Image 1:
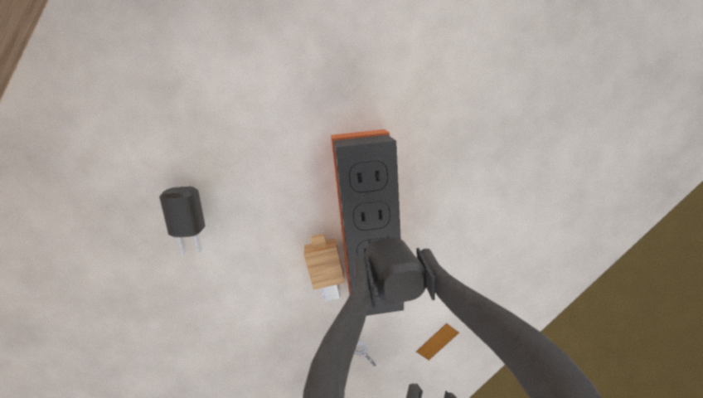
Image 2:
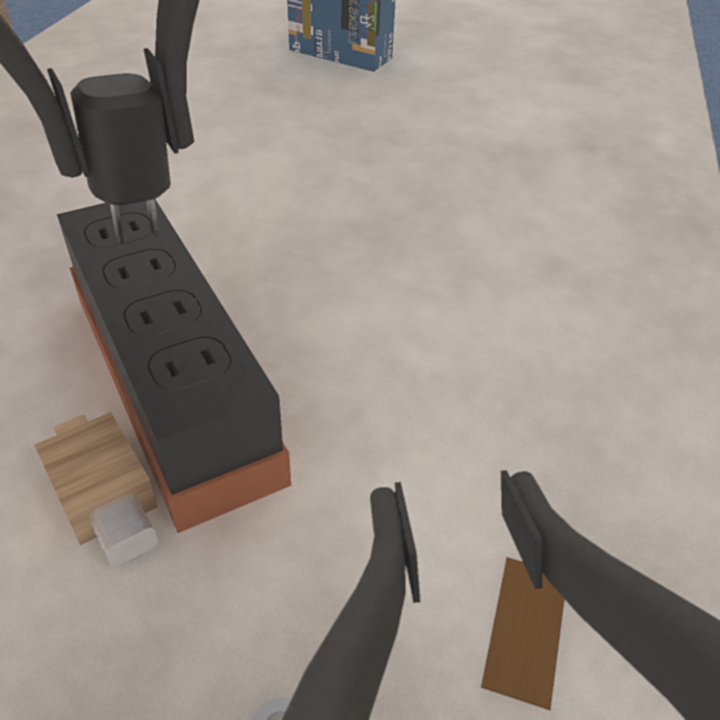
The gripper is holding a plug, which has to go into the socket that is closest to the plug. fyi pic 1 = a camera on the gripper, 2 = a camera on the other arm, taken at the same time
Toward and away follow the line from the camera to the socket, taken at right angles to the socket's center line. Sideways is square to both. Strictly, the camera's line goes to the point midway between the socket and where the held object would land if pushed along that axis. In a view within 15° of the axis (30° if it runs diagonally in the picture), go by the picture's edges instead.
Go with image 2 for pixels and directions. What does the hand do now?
Tilt the plug's tail end 4° left, pivoting on its tip. Shift the plug 2 mm left and 10 mm farther from the camera. Then slide it straight in.
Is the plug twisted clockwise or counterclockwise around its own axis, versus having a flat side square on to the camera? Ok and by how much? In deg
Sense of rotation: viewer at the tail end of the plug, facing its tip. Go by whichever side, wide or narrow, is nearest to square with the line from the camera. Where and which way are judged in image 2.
12° counterclockwise
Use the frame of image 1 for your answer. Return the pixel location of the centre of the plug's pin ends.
(378, 241)
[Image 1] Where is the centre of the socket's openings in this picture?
(371, 216)
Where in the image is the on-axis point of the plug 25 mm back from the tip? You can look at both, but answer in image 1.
(388, 258)
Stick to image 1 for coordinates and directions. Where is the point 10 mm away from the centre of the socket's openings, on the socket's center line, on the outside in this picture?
(373, 221)
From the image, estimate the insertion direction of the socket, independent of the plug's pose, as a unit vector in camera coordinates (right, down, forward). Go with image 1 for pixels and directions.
[-0.10, -0.33, 0.94]
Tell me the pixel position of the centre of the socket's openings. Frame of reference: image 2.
(139, 268)
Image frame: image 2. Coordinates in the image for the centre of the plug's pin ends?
(137, 236)
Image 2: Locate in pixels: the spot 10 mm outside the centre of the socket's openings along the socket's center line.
(134, 247)
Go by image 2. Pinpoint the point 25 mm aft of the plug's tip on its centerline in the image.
(128, 174)
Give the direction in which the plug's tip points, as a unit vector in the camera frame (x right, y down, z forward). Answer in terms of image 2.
[-0.08, 0.75, 0.66]
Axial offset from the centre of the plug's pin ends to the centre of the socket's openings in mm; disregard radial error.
21 mm
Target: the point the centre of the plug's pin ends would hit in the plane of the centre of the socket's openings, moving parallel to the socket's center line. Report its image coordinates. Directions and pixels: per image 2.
(147, 281)
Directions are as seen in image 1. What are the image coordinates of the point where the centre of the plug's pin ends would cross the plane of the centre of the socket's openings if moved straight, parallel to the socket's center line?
(373, 228)
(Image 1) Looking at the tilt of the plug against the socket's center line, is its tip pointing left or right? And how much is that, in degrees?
4° left
